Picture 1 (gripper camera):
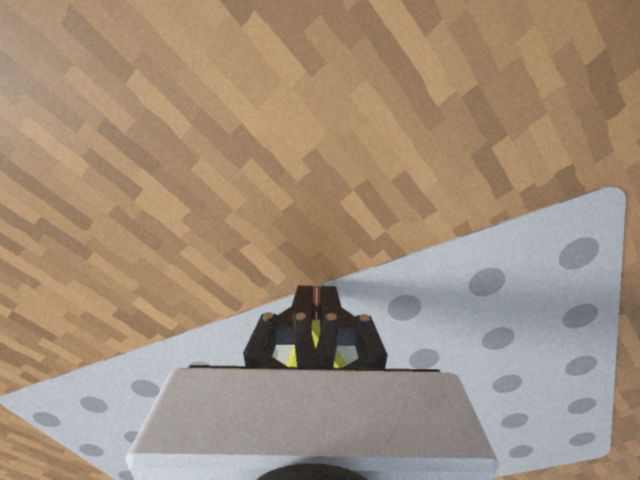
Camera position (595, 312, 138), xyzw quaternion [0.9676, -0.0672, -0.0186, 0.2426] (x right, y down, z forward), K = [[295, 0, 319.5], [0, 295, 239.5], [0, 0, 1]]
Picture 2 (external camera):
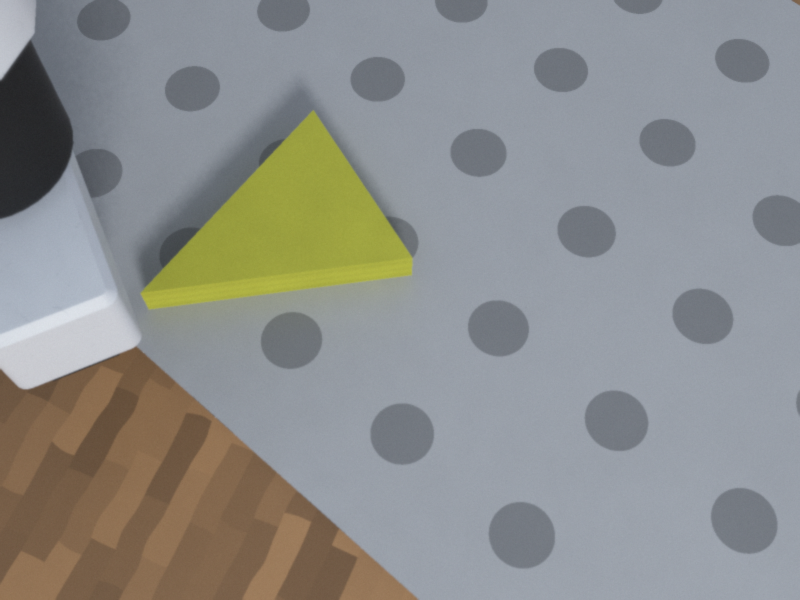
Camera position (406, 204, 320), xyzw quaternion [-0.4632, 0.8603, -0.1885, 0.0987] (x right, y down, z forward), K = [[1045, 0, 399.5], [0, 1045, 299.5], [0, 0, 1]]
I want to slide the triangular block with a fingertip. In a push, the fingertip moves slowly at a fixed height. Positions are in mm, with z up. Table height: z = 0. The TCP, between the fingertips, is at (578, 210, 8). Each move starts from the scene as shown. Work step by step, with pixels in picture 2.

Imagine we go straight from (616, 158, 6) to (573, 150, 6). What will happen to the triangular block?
Center of mass: (291, 226)
Path: (174, 150) to (256, 229)
Looking along the push, its line passes 9 mm right of the center of mass.
Pushing on the right turns it counterclockwise.
Answer: It slides, and turns counterclockwise by about 20° (seen from above).

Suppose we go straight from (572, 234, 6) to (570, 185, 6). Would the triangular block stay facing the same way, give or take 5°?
Center of mass: (291, 226)
Path: (34, 358) to (169, 288)
Looking along the push, its line passes 1 mm left of the center of mass.
That leaves almost no lever to turn it.
Answer: Yes.

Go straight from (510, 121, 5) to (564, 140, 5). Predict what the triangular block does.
Center of mass: (291, 226)
Path: (431, 329) to (297, 237)
Looking along the push, its line passes 1 mm left of the center of mass.
The fingertip meets that side 45° from head-on, so it slides along it, and the force ends up right of the center of mass.
That turns it counterclockwise.
Answer: It slides, and turns counterclockwise by about 15° (seen from above).

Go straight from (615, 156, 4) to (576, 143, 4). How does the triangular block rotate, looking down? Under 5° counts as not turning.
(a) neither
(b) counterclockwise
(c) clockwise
Center of mass: (291, 226)
Path: (183, 155) to (272, 216)
The line of the push goes through the center of mass.
That leaves almost no lever to turn it.
Answer: a
